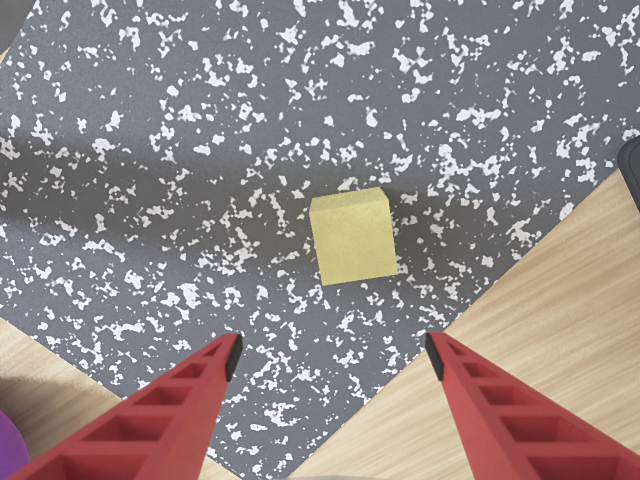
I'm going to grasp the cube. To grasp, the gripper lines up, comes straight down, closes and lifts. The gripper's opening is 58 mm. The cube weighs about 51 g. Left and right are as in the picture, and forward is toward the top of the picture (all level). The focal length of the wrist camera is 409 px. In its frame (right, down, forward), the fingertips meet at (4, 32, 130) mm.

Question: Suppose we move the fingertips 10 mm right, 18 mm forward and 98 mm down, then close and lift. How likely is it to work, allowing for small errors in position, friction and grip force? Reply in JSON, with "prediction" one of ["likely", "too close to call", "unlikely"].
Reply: {"prediction": "likely"}
